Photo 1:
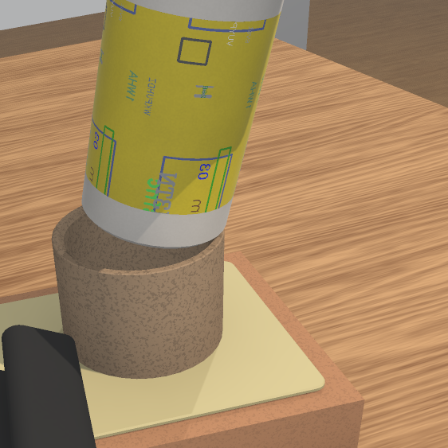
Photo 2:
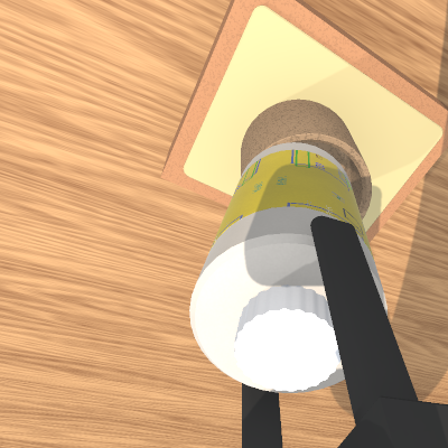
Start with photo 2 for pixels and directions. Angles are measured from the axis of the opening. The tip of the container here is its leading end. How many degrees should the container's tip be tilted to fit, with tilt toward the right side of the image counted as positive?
-4°
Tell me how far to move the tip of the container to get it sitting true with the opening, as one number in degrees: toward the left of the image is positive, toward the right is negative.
4°
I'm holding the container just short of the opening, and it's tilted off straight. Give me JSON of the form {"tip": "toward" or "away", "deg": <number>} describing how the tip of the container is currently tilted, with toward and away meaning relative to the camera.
{"tip": "away", "deg": 11}
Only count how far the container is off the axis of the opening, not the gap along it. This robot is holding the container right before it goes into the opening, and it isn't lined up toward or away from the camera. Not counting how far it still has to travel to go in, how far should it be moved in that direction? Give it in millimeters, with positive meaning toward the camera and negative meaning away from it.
-4.2 mm
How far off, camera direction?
4.2 mm too close to the camera.
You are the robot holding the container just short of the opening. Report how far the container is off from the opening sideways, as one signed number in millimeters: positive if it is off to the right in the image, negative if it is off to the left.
-6.8 mm
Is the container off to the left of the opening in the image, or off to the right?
It's off to the left.
